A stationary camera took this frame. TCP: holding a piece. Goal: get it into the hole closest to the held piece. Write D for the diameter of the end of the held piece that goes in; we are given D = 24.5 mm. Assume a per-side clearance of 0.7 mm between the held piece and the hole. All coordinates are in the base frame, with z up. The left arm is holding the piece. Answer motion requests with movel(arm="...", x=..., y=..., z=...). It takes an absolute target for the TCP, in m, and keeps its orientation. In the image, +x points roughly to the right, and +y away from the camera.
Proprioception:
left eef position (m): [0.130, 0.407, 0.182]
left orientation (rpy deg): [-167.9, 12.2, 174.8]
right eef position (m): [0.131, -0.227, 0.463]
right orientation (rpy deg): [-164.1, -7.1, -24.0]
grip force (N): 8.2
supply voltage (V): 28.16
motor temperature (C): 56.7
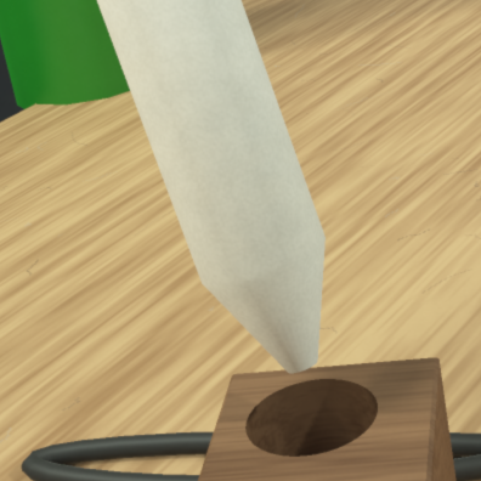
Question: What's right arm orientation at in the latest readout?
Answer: [-164.1, -7.1, -24.0]
